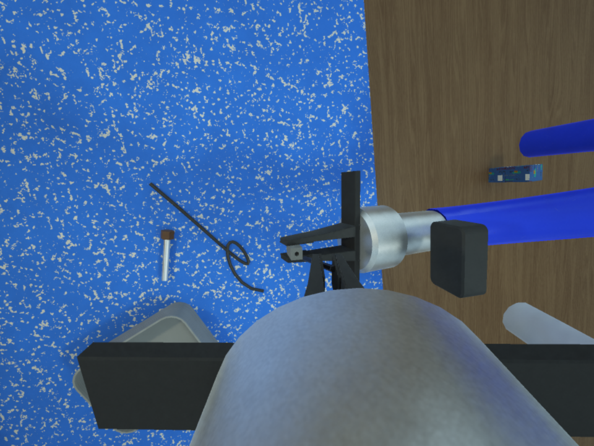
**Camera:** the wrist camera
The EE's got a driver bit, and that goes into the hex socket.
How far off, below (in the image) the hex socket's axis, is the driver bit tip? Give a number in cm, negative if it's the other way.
-0.45
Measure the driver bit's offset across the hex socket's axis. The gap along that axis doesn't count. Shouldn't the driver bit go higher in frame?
No
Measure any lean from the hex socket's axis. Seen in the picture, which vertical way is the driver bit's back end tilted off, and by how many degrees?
Up, 11°
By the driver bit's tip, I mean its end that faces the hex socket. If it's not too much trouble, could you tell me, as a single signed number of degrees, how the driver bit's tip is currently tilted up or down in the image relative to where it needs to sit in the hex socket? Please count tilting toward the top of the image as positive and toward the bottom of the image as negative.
-11°
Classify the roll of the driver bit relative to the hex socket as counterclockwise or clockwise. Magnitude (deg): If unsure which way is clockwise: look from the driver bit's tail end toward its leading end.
Can't tell exactly from this view: somewhere between 57° clockwise and 2° counterclockwise. A closer look or another angle would help.
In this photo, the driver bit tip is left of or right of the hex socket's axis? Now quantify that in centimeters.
left, 0.03 cm
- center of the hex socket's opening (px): (296, 253)
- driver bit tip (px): (304, 258)
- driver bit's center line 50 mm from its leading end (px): (325, 265)
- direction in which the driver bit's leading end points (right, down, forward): [-0.18, 0.06, 0.98]
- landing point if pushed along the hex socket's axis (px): (296, 248)
